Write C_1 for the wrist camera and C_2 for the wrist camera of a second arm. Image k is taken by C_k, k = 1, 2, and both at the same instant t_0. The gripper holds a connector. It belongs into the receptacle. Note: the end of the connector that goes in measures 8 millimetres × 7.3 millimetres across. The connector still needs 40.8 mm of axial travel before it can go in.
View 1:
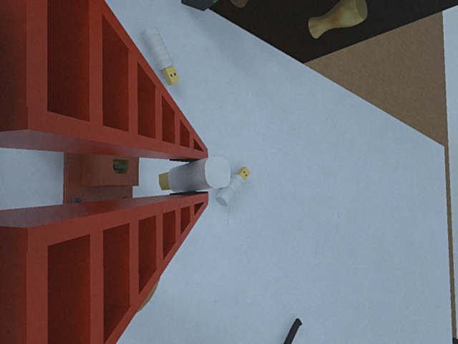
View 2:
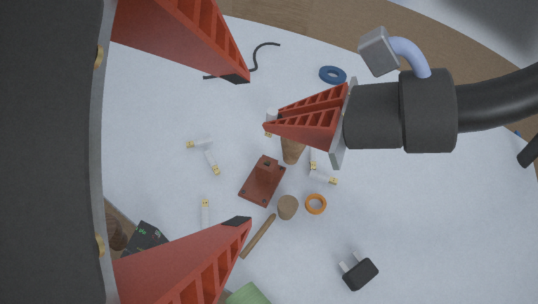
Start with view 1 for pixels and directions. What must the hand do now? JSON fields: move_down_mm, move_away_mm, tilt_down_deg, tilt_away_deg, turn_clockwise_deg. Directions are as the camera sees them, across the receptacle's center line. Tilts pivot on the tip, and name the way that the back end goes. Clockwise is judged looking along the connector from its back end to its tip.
{"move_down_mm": -10.6, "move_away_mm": -3.2, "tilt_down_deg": 4, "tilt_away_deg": 4, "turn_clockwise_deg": 2}
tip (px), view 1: (166, 182)
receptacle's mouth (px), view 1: (120, 166)
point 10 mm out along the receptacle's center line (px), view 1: (128, 165)
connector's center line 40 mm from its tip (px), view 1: (217, 172)
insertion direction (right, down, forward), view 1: [-0.67, 0.06, 0.74]
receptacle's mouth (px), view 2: (267, 163)
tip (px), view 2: (268, 134)
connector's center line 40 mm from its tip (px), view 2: (272, 111)
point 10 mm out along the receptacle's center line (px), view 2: (267, 158)
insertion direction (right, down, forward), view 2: [-0.05, 0.63, 0.78]
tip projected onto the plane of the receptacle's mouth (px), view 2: (267, 156)
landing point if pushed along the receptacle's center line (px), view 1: (128, 184)
